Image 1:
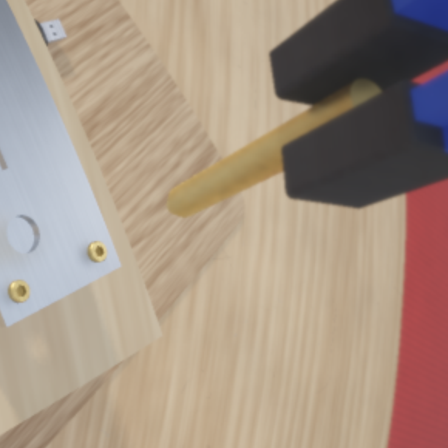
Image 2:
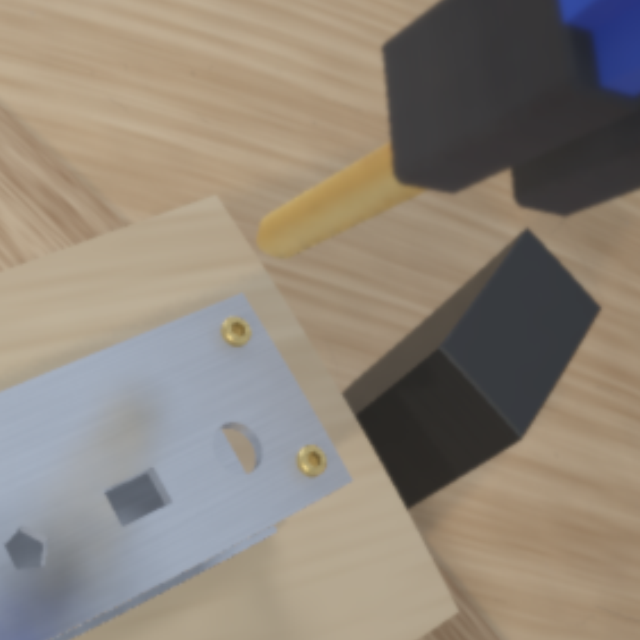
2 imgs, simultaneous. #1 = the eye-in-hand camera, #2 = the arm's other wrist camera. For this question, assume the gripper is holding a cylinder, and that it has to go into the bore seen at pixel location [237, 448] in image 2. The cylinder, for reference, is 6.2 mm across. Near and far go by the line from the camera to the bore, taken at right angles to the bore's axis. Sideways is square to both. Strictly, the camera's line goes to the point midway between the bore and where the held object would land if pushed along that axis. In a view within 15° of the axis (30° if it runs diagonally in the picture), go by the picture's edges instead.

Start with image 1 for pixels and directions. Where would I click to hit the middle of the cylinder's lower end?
x=174, y=205

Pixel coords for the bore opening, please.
x=23, y=234

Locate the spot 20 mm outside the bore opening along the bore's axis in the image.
x=80, y=218

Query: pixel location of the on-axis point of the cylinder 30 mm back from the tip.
x=252, y=164

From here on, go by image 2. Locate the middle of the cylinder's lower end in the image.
x=268, y=241

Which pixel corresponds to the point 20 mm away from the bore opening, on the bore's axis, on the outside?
x=299, y=393

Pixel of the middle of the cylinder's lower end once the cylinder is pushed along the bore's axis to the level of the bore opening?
x=198, y=328

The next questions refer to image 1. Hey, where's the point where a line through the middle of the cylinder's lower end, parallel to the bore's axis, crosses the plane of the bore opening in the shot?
x=96, y=225

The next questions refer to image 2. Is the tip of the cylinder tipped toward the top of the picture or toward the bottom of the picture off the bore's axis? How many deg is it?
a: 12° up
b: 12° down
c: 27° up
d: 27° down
a

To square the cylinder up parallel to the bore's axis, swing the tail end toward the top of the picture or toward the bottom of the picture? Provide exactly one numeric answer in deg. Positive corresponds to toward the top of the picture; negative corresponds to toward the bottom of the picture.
12

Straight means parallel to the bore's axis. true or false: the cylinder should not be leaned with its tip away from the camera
true

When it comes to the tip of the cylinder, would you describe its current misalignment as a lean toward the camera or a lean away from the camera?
Away

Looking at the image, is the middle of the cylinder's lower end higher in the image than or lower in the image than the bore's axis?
higher

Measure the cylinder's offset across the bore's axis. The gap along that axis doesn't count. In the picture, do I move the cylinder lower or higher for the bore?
Move it lower in the picture.

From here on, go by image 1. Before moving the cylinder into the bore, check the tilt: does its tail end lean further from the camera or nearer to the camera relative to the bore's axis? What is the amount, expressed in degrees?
nearer, 17°

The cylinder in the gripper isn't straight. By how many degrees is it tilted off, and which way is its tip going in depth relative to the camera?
17°, tip away from the camera
